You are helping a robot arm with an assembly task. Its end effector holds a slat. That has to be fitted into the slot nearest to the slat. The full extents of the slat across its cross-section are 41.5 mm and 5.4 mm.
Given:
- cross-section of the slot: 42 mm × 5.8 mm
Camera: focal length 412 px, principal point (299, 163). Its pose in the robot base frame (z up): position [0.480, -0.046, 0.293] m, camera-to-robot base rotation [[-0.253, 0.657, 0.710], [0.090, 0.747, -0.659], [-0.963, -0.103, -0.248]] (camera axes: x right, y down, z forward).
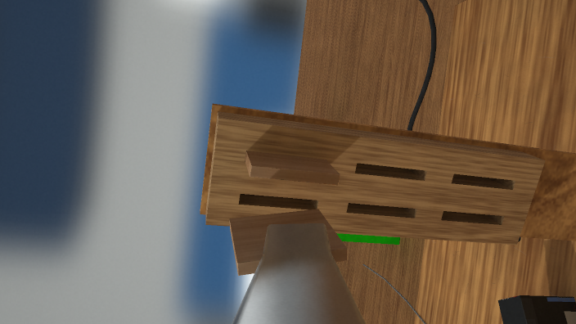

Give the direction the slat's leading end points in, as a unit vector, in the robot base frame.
[0.54, -0.84, 0.02]
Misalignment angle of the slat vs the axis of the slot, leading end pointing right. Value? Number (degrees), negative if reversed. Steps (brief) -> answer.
Leading end at (275, 218)
10 mm back along its center line: (279, 227)
If it were straight, that would be at (278, 228)
The difference has a component of 0.6 px right
At about 2.29 px/mm, that's 0.6 / 2.29 = 0.3 mm
Its tail end leans asin(0.3 / 10) = 2° that way, so its leading end points left
Answer: -2
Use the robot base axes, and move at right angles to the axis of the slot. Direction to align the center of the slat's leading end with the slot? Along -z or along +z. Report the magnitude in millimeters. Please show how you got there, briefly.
Move right ≈ 5.0 mm, along [-0.41, -0.26, -0.87]
Move farther from the camera ≈ 4.2 mm, along [0.74, 0.46, -0.49]
z: 5.0 × -0.87 + 4.2 × -0.49 = -6.4 mm
Answer: -z, 6.4 mm
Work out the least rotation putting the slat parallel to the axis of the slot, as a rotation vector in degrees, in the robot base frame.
[1, 1, -1]
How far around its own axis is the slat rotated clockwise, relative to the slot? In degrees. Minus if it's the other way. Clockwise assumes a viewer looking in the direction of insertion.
-11
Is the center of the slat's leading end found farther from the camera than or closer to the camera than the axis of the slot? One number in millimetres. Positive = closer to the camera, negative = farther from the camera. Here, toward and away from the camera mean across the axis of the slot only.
4.2
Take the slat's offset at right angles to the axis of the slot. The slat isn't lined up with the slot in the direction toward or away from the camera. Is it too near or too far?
Too near
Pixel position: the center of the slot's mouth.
(279, 202)
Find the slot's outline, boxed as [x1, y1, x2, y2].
[238, 193, 318, 210]
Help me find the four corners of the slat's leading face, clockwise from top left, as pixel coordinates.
(229, 218), (318, 208), (318, 219), (230, 229)
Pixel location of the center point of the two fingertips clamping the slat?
(297, 251)
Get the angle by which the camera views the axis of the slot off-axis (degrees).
24°
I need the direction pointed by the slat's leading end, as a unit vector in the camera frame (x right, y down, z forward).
[-0.23, -0.27, 0.93]
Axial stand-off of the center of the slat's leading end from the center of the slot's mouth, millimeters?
24.6 mm
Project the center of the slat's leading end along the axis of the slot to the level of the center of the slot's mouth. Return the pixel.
(267, 199)
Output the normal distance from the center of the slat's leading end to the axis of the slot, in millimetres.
6.5 mm
